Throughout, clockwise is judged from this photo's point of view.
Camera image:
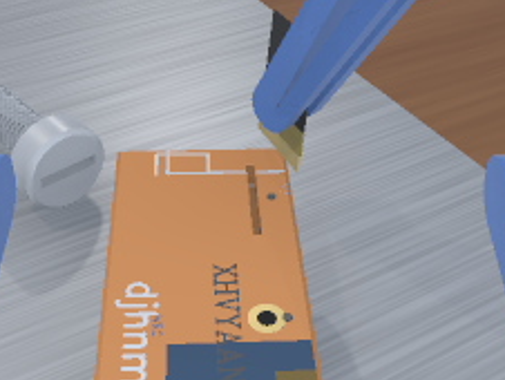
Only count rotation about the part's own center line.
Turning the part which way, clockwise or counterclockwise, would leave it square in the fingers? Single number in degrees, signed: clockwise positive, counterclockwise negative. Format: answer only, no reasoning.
-19
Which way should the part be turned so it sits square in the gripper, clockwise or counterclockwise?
counterclockwise
